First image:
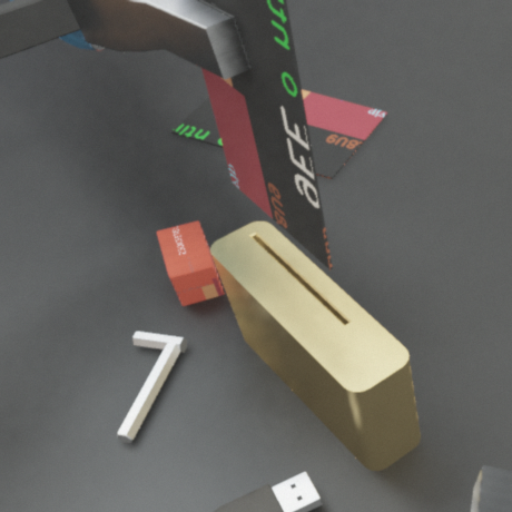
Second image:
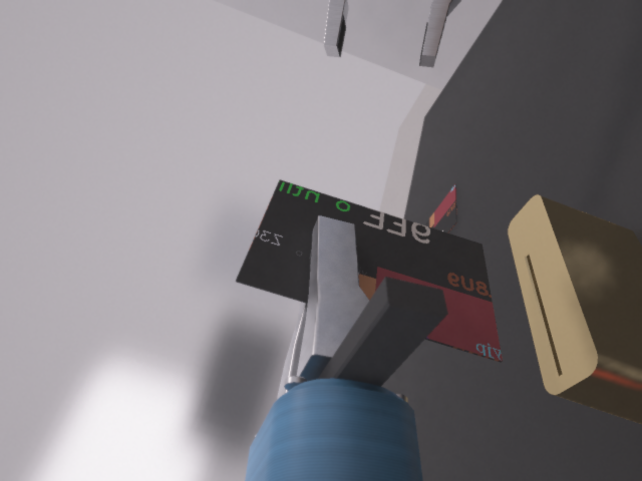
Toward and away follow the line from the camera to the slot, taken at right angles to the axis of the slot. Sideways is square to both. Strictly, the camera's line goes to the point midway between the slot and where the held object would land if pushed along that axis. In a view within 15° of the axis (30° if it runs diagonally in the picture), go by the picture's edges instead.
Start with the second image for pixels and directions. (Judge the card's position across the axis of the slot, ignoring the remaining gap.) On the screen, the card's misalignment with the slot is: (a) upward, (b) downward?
(b) downward
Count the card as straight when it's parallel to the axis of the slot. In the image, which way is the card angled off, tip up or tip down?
Tip up
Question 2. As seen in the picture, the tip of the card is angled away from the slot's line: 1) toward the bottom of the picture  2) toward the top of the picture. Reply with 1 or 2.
2
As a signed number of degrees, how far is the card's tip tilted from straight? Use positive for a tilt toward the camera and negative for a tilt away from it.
+2°
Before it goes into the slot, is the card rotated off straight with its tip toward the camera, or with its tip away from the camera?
It's rotated with its tip toward the camera.
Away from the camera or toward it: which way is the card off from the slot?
toward
